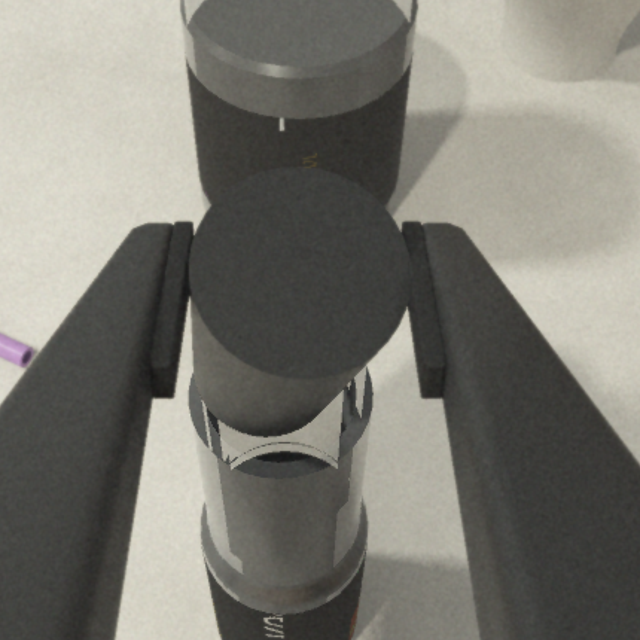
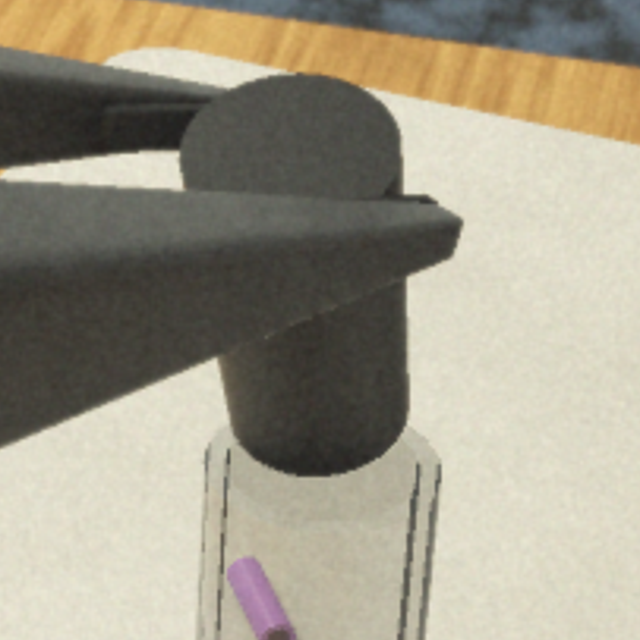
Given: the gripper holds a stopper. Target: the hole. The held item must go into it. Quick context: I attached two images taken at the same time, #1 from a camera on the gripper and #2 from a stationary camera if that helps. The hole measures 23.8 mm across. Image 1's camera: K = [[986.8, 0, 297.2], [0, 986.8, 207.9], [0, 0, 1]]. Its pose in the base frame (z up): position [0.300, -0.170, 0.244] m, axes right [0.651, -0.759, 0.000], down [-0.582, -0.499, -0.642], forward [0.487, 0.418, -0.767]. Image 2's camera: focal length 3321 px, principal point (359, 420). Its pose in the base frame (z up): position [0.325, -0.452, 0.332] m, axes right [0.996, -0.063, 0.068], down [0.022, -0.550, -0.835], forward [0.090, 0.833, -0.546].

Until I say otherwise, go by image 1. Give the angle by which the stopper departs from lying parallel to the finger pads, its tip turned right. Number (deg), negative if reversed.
-7
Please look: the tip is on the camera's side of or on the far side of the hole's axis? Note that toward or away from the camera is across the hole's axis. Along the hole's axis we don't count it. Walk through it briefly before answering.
Image 1: tip at (265, 363), hole at (280, 391)
Image 2: tip at (319, 406), hole at (323, 465)
Let g be the gap along the axis, d the offset away from image 1's camera, and s the offset to the right in image 1
s ≈ -2.2 mm
In image 1 it looks 4.3 mm out along the axis: 0.49 g + 0.87 d + 0.01 s = 4.3
In image 2 it looks 7.0 mm out along the axis: 0.83 g + 0.42 d - 0.37 s = 7.0
Solving: g = 6.9 mm, d = 1.1 mm
Final answer: far side
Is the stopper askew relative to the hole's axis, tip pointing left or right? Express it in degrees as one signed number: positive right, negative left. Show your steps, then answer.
Tip at (265, 363)
30 mm back along its center line: (287, 306)
If it were straight, that would be at (259, 242)
The difference has a component of 24.9 px right
At about 7.91 px/mm, that's 24.9 / 7.91 = 3.1 mm
Its top leans asin(3.1 / 30) = 6° that way, so its tip points left
Final answer: -6
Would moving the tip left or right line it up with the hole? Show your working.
Tip at (265, 363), hole at (280, 391)
Gap along the axis ≈ 7.0 mm
Pushed straight in, it lands at (266, 387)
Its miss has a component of 13.8 px left
Scale that way ≈ 6.36 px/mm
Offset = 13.8 / 6.36 = 2.2 mm
Final answer: right
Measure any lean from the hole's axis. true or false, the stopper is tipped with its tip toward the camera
false
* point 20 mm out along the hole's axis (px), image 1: (278, 321)
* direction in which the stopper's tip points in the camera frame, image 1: [-0.12, 0.38, 0.92]
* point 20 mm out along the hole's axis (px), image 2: (333, 326)
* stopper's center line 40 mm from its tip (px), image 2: (293, 178)
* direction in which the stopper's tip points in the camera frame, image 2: [0.06, 0.64, 0.77]
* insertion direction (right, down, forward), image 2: [-0.07, 0.83, 0.55]
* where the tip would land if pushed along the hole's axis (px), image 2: (315, 454)
